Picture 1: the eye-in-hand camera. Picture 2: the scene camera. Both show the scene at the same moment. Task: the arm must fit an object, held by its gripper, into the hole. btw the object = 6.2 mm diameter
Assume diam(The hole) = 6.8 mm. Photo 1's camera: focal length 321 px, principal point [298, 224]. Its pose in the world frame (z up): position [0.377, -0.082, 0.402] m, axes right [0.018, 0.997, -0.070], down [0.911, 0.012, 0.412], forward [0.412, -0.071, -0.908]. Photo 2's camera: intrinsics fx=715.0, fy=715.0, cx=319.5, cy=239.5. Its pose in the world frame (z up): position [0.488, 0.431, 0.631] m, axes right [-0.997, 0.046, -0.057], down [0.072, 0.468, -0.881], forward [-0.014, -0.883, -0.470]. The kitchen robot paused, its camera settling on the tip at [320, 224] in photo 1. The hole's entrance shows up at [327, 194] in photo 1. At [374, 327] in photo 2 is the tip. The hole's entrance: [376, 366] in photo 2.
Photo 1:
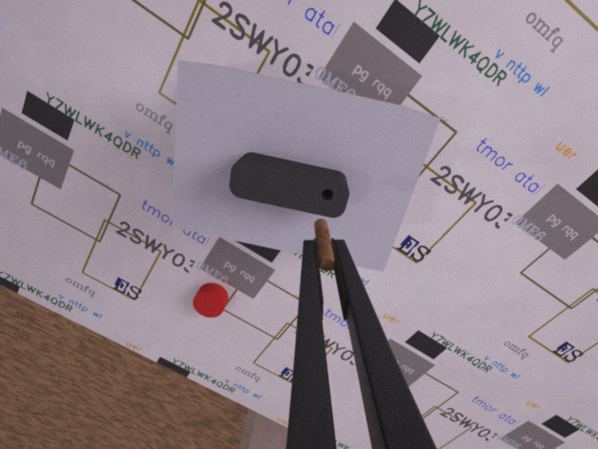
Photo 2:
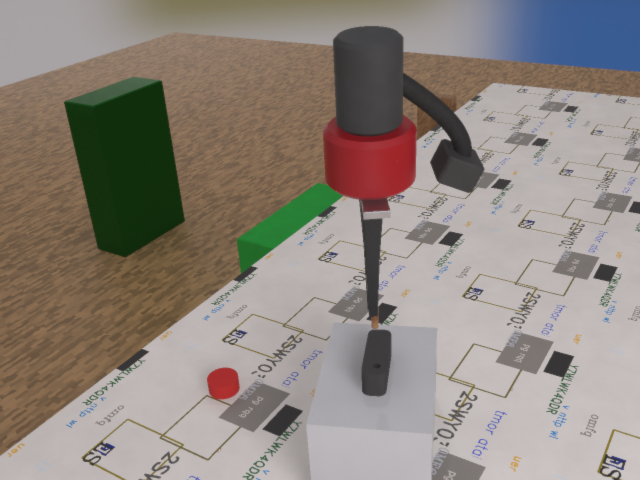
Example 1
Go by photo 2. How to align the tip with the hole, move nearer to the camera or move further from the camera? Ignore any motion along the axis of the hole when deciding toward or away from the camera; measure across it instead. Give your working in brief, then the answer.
Photo 2: tip at [374, 327], hole at [376, 366]
Photo 1: tip at [320, 224], hole at [327, 194]
Let g be the gap along the axis, d the offset away from photo 2's camera, and s the offset to the right in photo 2
s ≈ -0.8 mm
In photo 2 it looks 33.4 mm out along the axis: 0.79 g + 0.62 d = 33.4
In photo 1 it looks -3.5 mm across the axis (right is positive): -0.99 d + 0.15 s = -3.5
Solving: g = 39.6 mm, d = 3.4 mm
Final answer: nearer

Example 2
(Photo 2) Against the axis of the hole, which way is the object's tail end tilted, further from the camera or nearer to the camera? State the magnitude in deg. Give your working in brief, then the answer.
If it were straight, the object would be seen about 55° from end-on
It's seen about 51° from end-on
Its tail end leans 55 - 51 = 4° nearer to the camera, so its tip points further from the camera
Final answer: nearer, 4°

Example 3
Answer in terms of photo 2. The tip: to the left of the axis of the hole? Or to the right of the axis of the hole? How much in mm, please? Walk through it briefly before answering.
Tip at [374, 327], hole at [376, 366]
Gap along the axis ≈ 39.8 mm
Pushed straight in, it lands at [375, 363]
Its miss has a component of 0.9 px to the left
Scale that way ≈ 1.12 px/mm
Offset = 0.9 / 1.12 = 0.8 mm
Final answer: left, 0.8 mm
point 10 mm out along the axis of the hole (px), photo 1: [327, 200]
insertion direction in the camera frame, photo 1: [0.07, -0.41, 0.91]
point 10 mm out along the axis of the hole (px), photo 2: [376, 357]
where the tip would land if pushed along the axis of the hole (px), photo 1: [321, 195]
